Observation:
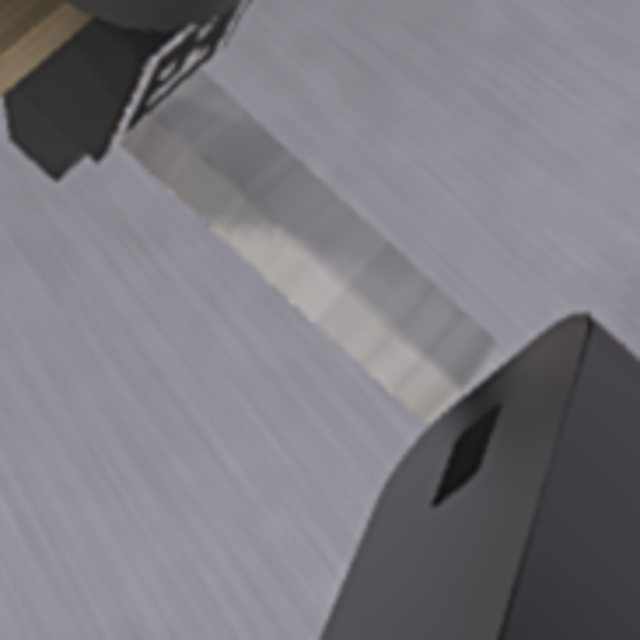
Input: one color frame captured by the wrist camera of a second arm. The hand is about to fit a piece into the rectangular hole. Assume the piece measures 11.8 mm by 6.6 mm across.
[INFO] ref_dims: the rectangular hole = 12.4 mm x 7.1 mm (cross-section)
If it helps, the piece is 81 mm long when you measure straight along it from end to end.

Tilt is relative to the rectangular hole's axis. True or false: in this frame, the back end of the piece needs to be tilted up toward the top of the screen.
False

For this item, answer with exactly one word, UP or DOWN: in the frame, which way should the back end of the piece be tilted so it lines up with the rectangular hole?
DOWN

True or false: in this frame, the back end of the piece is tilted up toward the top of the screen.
True

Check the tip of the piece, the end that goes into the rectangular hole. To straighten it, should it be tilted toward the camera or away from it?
Away from it

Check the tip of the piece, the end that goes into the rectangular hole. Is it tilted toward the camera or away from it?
Toward the camera

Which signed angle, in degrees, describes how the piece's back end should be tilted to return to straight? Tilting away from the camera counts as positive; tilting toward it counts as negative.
-10°

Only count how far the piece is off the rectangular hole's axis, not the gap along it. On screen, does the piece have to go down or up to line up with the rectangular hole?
Down

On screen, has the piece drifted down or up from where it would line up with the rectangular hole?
Up

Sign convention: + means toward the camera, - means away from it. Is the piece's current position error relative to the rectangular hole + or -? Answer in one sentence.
The error is -.

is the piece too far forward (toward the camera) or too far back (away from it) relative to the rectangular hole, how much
too far back, 14.0 mm

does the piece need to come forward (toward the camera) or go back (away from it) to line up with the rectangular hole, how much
forward, 14.0 mm
